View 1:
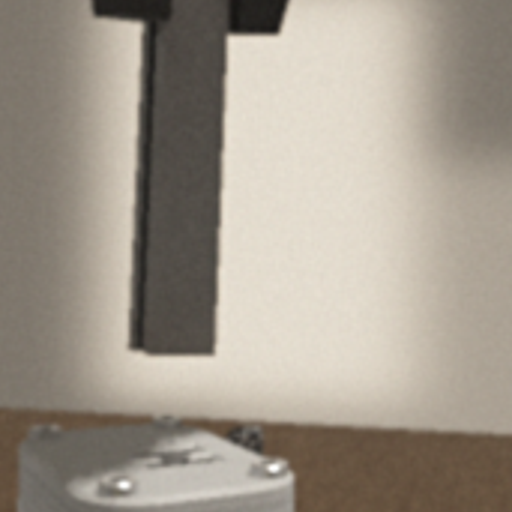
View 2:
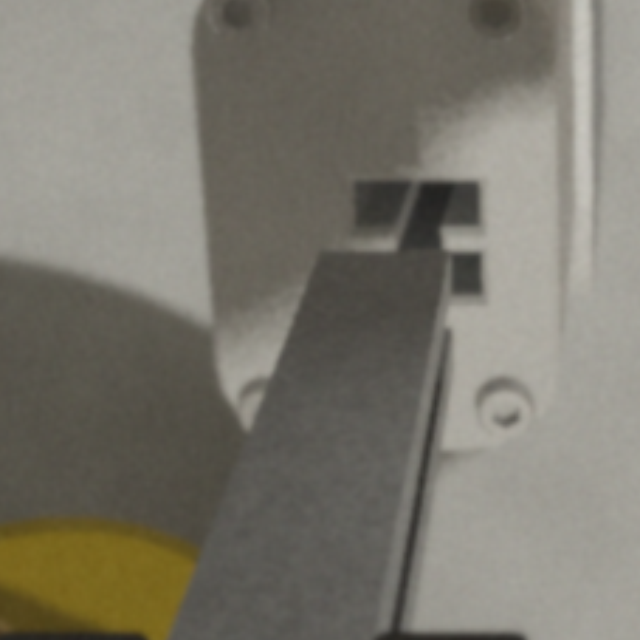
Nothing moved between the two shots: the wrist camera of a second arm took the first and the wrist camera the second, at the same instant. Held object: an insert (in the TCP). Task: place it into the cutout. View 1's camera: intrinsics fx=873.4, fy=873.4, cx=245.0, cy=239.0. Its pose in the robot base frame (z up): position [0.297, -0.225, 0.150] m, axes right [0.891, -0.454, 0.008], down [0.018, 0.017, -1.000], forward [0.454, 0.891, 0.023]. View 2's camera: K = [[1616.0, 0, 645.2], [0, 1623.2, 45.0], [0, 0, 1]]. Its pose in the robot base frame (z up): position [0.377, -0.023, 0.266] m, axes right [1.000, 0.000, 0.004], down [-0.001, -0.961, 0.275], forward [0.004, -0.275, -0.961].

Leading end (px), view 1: [171, 352]
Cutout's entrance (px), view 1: [173, 455]
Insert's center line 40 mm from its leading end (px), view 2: [318, 571]
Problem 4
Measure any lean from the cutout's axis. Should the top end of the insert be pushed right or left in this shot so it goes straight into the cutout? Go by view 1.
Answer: Left.
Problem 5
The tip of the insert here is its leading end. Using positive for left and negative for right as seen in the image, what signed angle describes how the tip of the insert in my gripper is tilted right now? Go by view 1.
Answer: 2°
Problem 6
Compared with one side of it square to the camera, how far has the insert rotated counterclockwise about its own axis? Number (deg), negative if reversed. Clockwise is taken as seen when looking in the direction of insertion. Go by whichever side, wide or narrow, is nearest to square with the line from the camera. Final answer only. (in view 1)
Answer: 22
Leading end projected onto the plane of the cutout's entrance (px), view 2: [413, 234]
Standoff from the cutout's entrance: 17.3 mm
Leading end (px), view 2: [387, 310]
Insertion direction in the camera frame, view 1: [-0.01, 1.00, -0.02]
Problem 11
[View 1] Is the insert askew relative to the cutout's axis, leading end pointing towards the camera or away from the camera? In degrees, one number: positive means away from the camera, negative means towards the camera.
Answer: -1
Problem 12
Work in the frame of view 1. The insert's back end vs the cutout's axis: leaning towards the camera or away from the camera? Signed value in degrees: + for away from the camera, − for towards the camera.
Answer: 1
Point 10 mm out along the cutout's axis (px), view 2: [404, 283]
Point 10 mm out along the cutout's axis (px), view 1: [174, 396]
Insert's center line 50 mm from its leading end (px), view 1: [182, 62]
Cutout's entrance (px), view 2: [418, 241]
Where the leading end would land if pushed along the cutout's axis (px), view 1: [170, 454]
